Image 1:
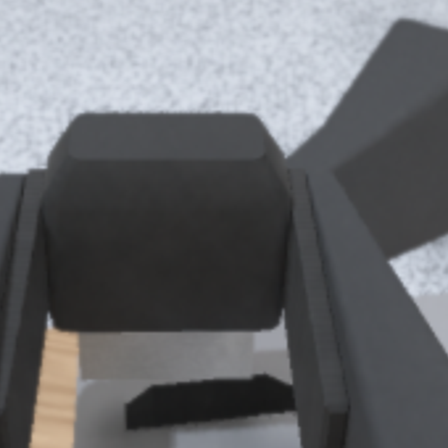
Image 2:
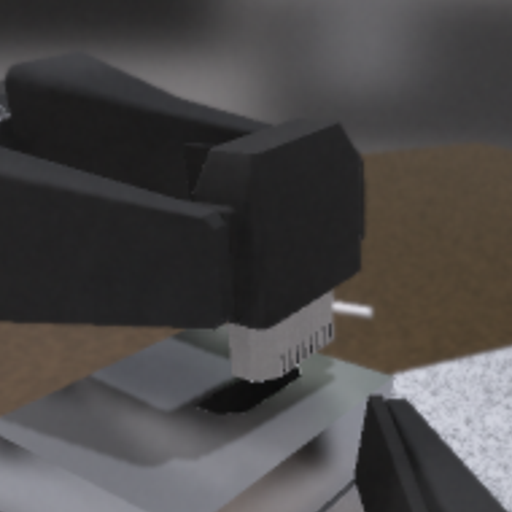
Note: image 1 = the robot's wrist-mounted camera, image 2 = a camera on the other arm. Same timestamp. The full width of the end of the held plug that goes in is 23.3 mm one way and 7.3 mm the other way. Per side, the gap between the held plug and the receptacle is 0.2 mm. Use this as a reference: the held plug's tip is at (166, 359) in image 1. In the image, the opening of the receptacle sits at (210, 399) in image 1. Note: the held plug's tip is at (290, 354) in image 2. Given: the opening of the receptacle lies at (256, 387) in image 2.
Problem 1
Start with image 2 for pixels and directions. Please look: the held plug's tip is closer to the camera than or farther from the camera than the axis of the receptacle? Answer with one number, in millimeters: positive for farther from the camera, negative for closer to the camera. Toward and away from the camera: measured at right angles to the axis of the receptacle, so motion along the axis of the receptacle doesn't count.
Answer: +3
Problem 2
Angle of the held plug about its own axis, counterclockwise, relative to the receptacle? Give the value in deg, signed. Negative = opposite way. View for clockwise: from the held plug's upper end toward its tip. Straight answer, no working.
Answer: -2
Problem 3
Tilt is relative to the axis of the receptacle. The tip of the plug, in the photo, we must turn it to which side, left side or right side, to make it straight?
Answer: left
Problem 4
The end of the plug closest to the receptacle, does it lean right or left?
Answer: It leans right.
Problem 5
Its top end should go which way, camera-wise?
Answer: Away from the camera.
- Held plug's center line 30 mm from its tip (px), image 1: (166, 189)
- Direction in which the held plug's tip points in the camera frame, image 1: [-0.03, 0.85, 0.52]
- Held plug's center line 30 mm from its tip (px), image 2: (280, 186)
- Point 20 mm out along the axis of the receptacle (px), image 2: (260, 278)
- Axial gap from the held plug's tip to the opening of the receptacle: 5 mm
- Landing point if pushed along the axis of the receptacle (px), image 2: (289, 380)
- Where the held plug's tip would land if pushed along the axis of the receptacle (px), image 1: (169, 387)
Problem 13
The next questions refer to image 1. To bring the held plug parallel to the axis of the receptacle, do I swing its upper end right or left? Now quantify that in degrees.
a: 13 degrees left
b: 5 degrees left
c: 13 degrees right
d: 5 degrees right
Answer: b
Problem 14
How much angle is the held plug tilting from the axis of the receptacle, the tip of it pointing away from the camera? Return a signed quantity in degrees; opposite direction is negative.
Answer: +4
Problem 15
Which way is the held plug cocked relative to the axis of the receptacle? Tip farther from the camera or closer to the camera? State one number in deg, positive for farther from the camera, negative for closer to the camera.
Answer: +4
